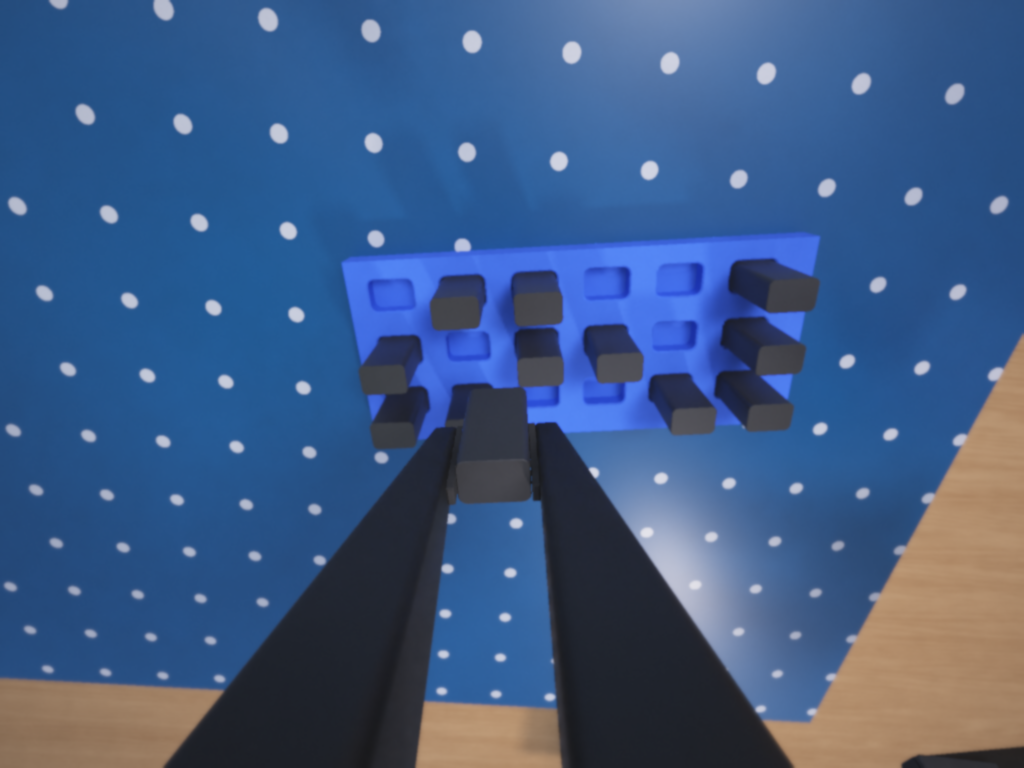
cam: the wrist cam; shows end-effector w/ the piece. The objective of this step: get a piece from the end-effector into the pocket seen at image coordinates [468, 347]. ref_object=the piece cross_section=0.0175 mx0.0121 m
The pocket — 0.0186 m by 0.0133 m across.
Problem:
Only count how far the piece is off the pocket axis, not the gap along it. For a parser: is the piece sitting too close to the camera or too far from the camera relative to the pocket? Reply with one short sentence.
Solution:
It is too close to the camera.
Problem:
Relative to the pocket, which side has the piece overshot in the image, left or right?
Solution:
Right
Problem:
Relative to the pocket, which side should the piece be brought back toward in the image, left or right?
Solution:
Left
